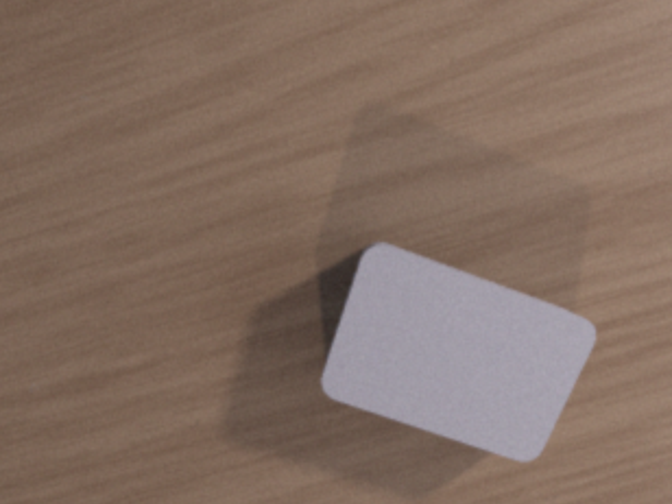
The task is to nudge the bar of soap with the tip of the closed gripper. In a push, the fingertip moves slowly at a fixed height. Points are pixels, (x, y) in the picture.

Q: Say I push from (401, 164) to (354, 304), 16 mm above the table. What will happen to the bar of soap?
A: It slides, and turns counterclockwise by about 25° (seen from above).
